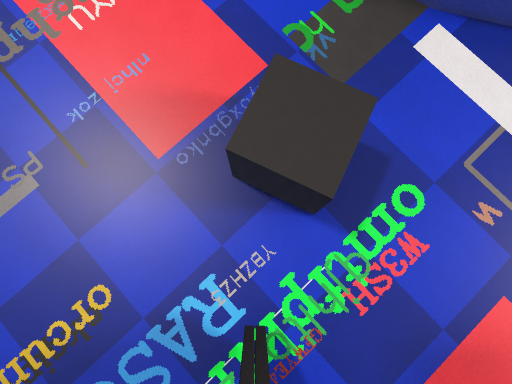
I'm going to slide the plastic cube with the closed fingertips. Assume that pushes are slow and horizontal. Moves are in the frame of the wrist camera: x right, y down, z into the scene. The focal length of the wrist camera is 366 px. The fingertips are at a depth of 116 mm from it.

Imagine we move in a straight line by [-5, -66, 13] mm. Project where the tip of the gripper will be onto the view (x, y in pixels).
[240, 136]

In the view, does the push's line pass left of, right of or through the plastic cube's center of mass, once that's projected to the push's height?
Left of it

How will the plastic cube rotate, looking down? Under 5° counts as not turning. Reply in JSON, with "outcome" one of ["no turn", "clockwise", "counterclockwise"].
{"outcome": "clockwise"}

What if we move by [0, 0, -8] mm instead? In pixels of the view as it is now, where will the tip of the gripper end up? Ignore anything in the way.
[254, 348]
